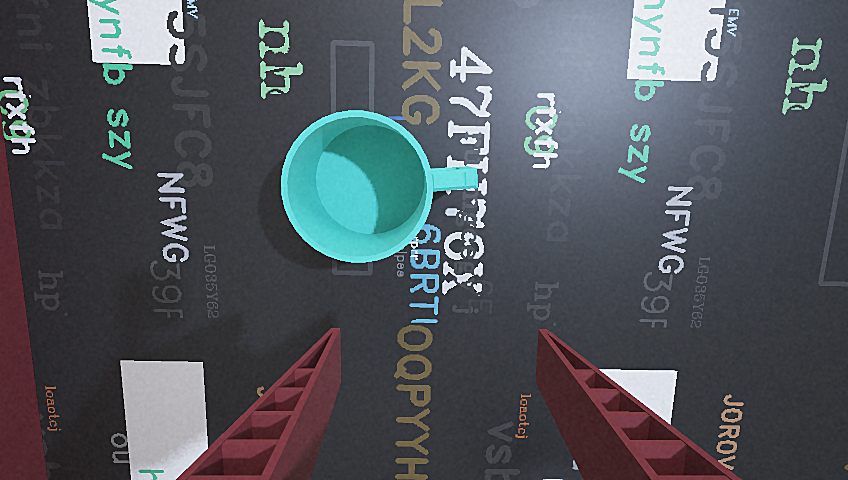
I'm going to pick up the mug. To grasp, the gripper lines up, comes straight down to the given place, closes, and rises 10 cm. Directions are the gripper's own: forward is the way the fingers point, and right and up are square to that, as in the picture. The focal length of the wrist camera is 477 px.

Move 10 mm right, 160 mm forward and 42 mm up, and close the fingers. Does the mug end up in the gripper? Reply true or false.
true

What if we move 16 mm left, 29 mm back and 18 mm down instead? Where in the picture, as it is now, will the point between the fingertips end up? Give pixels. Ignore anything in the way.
(380, 468)

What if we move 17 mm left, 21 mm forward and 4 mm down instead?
(388, 340)

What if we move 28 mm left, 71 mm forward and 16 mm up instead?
(369, 254)

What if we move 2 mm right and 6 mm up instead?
(444, 338)

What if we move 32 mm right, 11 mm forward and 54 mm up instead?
(542, 177)

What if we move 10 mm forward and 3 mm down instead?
(437, 351)
